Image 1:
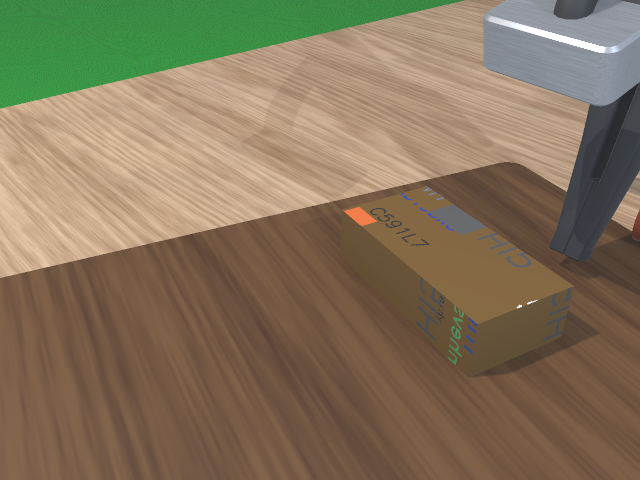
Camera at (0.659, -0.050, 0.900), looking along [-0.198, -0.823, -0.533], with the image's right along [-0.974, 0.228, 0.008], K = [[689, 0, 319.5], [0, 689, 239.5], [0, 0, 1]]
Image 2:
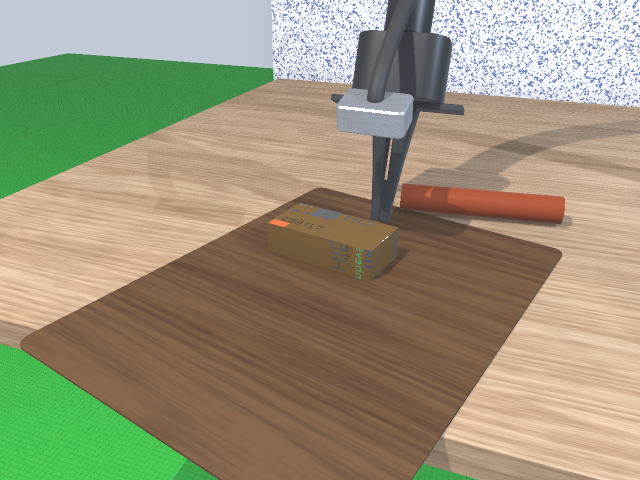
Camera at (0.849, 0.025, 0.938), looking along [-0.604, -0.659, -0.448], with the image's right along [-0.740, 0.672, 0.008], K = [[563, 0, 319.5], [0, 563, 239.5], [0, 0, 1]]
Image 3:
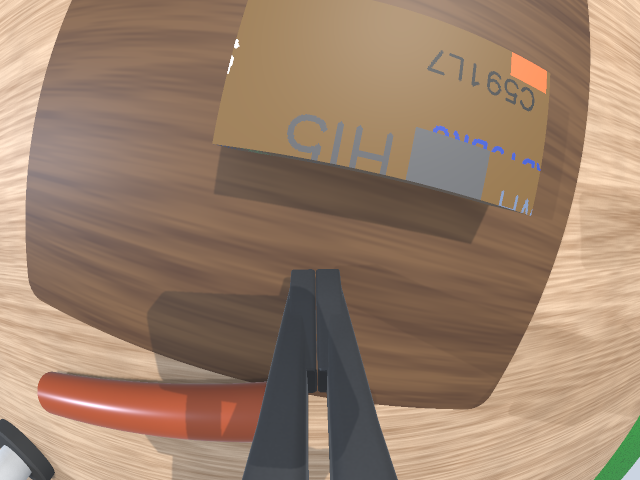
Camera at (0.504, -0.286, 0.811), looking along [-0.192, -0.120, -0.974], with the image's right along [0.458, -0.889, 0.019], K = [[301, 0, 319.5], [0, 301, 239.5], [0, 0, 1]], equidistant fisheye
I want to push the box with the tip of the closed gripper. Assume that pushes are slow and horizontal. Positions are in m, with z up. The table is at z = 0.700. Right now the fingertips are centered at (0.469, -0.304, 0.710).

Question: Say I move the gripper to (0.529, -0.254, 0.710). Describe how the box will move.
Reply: It slides, and turns clockwise by about 30° (seen from above).

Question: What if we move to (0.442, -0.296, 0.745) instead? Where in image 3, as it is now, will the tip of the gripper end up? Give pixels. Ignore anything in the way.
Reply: (248, 392)

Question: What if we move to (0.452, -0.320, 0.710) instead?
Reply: (332, 338)
